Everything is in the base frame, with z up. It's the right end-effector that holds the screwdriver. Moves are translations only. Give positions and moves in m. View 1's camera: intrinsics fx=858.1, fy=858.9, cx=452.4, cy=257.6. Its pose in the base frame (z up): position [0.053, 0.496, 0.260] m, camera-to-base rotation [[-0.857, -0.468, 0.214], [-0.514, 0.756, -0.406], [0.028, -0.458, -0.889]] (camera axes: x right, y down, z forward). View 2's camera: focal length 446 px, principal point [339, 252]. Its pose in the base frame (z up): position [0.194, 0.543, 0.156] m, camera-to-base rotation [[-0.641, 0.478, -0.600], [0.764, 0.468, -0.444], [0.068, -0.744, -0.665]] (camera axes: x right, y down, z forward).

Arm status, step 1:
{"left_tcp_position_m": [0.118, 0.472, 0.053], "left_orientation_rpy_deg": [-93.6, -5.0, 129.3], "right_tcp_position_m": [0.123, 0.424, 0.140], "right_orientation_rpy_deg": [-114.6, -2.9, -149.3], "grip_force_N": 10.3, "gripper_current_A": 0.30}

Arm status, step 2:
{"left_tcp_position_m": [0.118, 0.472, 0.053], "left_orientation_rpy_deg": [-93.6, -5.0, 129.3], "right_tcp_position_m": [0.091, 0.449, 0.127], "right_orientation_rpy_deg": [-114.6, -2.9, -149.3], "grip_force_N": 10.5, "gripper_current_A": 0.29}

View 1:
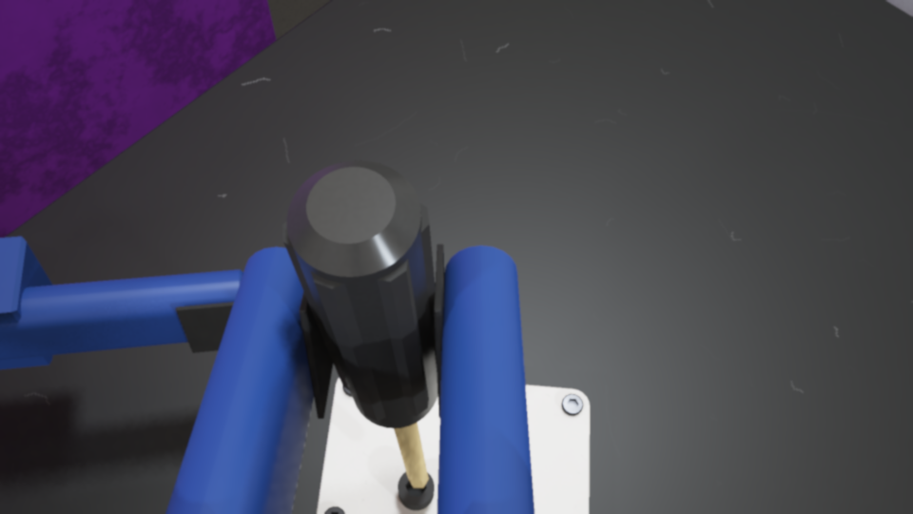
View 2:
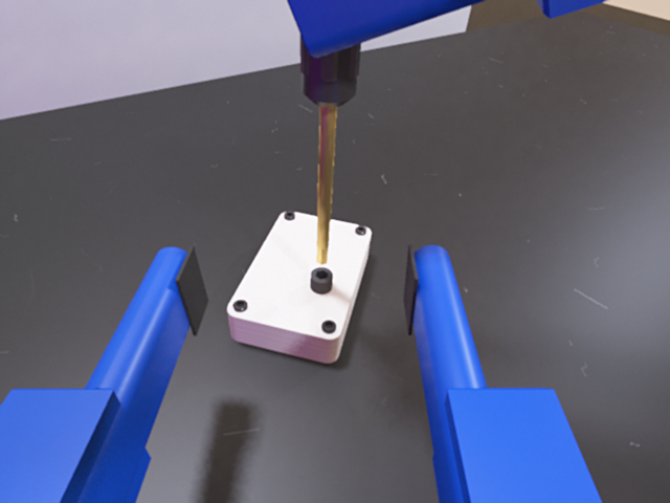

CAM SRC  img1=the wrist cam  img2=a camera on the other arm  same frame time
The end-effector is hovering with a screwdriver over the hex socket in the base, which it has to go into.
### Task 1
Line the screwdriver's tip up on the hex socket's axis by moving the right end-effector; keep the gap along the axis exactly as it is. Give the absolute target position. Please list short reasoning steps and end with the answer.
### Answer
Now at [0.091, 0.449, 0.127]
Move by [0.000, 0.001, 0.000]
x: 0.091 + 0.000 = 0.091
y: 0.449 + 0.001 = 0.450
z: 0.127 + 0.000 = 0.127
=> [0.091, 0.450, 0.127]
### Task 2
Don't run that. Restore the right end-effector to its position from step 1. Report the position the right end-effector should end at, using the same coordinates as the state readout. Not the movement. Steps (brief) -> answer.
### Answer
Now at [0.091, 0.449, 0.127]
Move by [0.032, -0.025, 0.013]
x: 0.091 + 0.032 = 0.123
y: 0.449 - 0.025 = 0.424
z: 0.127 + 0.013 = 0.140
=> [0.123, 0.424, 0.140]
